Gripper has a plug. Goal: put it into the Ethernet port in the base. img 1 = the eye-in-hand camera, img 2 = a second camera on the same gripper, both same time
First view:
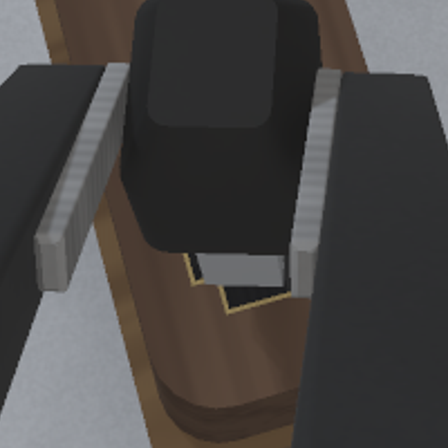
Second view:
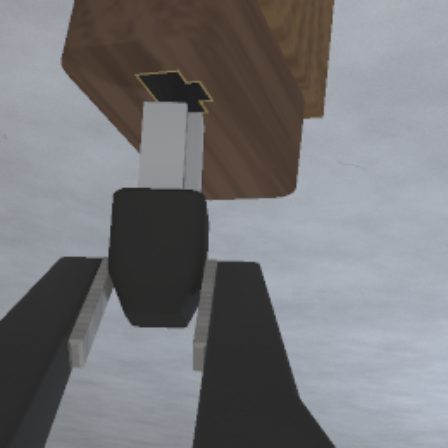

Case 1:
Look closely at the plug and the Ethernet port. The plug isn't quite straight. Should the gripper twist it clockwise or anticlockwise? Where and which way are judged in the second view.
anticlockwise
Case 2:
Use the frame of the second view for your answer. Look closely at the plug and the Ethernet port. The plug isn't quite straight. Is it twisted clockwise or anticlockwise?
clockwise
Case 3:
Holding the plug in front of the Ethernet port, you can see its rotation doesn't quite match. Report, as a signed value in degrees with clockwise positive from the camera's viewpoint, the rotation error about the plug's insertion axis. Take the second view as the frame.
+19.2 degrees
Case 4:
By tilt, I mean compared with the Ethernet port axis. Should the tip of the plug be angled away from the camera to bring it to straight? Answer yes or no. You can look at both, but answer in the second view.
yes
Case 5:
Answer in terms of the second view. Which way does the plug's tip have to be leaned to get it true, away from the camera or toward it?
Away
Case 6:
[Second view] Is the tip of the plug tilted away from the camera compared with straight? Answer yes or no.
no
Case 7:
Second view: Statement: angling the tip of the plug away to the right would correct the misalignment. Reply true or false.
true
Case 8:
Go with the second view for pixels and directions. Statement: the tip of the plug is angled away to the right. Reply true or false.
false
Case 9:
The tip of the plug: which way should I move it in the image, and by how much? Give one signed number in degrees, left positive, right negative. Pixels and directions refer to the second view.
-5.5°
